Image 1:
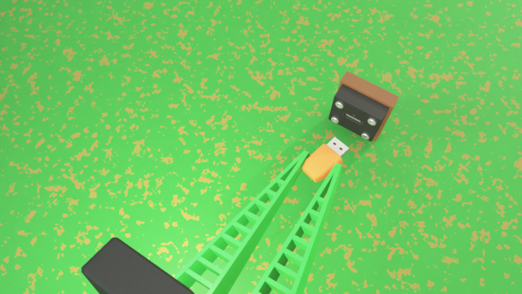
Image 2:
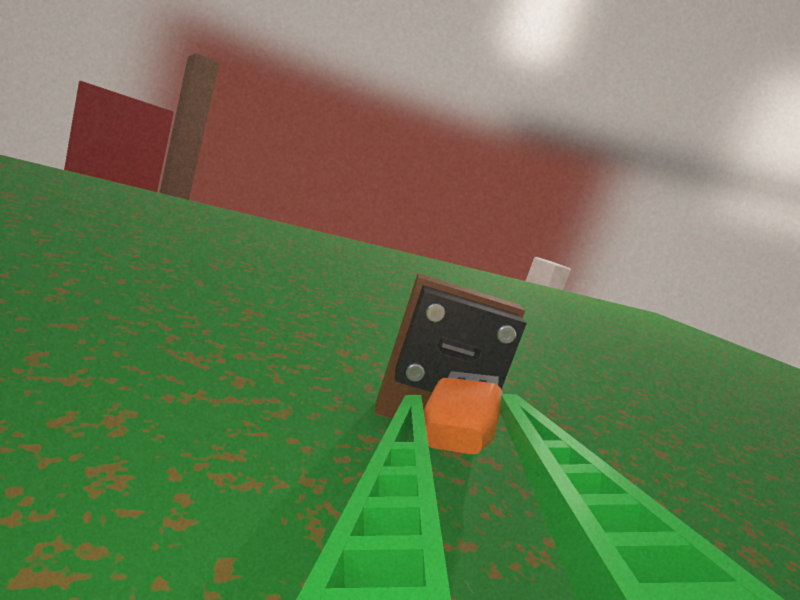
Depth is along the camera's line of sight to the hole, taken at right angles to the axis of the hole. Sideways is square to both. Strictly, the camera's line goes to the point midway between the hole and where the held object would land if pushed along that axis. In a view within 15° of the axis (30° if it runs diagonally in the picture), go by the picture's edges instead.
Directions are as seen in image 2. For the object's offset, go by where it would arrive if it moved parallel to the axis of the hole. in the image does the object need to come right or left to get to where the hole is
left

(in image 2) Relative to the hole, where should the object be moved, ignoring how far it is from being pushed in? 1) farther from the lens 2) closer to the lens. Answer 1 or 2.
2

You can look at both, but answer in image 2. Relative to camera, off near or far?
Far

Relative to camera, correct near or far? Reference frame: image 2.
Near

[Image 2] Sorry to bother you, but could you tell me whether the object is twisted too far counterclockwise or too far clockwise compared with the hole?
Counterclockwise

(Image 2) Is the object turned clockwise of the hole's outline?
No.

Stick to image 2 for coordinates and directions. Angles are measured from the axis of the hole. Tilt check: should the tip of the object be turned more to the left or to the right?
left

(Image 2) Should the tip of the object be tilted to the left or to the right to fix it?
The tip should be tilted to the left.
